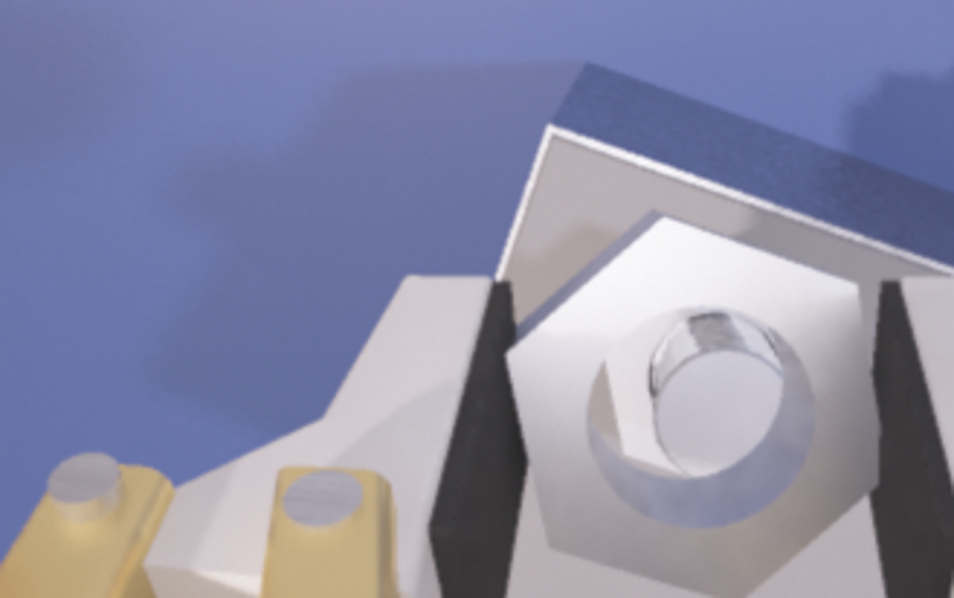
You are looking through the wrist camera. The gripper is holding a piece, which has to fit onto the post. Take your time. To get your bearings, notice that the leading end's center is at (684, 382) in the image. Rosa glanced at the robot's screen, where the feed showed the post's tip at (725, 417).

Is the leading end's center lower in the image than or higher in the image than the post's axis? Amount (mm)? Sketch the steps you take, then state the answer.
Leading end at (684, 382), post at (725, 417)
Gap along the axis ≈ 25.3 mm
Pushed straight on, it lands at (677, 330)
Its miss has a component of 88.3 px up in the image
Scale that way ≈ 9.21 px/mm
Offset = 88.3 / 9.21 = 9.6 mm
Final answer: higher, 9.6 mm
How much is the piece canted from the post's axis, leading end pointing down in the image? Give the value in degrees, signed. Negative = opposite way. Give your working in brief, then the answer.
Leading end at (684, 382)
10 mm back along its center line: (696, 408)
If it were straight, that would be at (688, 411)
The difference has a component of 2.9 px up in the image
At about 12.85 px/mm, that's 2.9 / 12.85 = 0.2 mm
Its rear end leans asin(0.2 / 10) = 1° that way, so its leading end points down in the image
Final answer: 1
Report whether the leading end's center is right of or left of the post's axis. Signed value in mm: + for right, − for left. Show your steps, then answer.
Leading end at (684, 382), post at (725, 417)
Gap along the axis ≈ 25.3 mm
Pushed straight on, it lands at (677, 330)
Its miss has a component of 48.1 px left
Scale that way ≈ 9.46 px/mm
Offset = 48.1 / 9.46 = 5.1 mm
Final answer: -5.1
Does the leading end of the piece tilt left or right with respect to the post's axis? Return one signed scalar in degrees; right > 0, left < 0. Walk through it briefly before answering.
Leading end at (684, 382)
10 mm back along its center line: (696, 408)
If it were straight, that would be at (688, 411)
The difference has a component of 8.8 px right
At about 13.32 px/mm, that's 8.8 / 13.32 = 0.7 mm
Its rear end leans asin(0.7 / 10) = 4° that way, so its leading end points left
Final answer: -4
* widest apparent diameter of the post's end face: 136 px
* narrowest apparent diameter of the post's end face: 129 px
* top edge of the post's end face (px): (725, 351)
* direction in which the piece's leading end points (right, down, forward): [-0.10, -0.02, 0.99]
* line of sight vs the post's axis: 15°
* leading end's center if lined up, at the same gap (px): (744, 490)
